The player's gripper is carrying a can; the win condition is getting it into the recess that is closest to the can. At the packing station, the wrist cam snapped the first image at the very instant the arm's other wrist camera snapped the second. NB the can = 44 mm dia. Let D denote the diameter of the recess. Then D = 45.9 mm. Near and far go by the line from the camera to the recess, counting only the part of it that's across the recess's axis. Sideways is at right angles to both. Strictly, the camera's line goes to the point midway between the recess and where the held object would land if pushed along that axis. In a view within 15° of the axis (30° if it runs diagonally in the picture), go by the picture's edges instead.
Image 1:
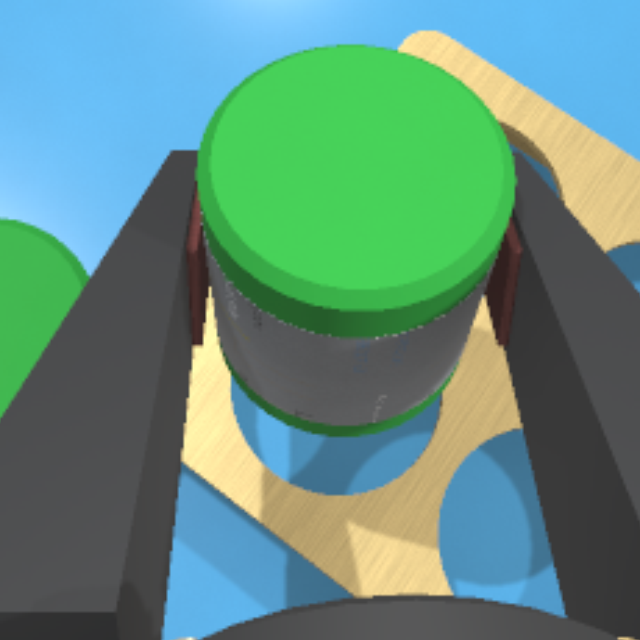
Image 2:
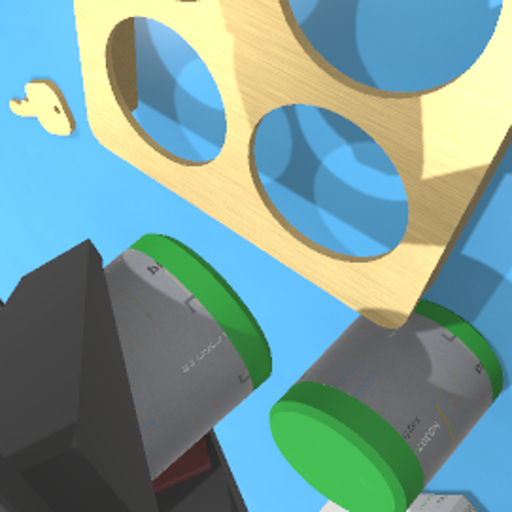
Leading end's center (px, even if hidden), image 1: x=340, y=320
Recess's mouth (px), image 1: x=337, y=383
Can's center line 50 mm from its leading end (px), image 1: x=356, y=163
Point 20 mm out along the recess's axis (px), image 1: x=348, y=363
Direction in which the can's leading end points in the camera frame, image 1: [-0.02, 0.56, 0.83]
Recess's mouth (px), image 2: x=321, y=188
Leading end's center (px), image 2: x=209, y=302
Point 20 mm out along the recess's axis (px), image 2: x=270, y=235
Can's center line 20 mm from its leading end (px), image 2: x=145, y=357
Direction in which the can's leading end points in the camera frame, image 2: [0.76, -0.63, 0.13]
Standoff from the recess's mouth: 42 mm
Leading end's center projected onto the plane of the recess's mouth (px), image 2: x=318, y=201
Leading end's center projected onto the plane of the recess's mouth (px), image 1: x=318, y=370
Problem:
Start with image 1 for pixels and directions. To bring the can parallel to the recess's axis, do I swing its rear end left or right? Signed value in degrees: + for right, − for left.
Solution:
4
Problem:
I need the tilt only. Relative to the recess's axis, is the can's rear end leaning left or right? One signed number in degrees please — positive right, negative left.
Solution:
-4
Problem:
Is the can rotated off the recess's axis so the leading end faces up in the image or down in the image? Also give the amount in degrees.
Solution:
Down, 11°
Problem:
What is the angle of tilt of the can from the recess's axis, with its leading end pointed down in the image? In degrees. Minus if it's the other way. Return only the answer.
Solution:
11
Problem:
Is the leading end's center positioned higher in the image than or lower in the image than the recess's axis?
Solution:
Higher
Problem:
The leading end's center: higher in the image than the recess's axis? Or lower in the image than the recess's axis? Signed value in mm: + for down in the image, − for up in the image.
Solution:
-3
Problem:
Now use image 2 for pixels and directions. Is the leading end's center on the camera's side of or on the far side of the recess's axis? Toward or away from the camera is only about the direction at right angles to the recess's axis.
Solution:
Far side
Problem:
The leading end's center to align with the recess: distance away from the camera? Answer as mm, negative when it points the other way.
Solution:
-5
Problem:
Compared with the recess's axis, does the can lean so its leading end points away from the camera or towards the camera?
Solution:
Towards
